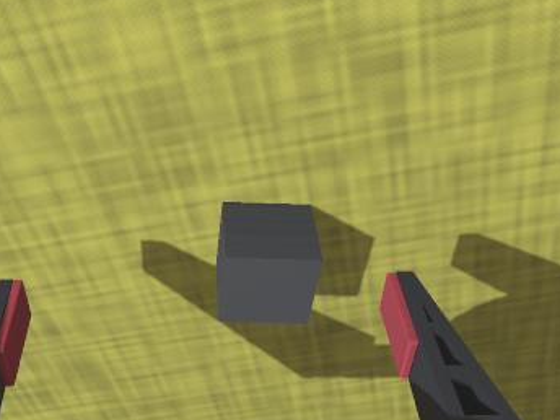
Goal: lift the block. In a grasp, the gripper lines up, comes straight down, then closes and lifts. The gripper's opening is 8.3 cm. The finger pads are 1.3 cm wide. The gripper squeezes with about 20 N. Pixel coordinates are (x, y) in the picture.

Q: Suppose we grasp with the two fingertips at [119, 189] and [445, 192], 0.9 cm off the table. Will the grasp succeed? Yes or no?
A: No
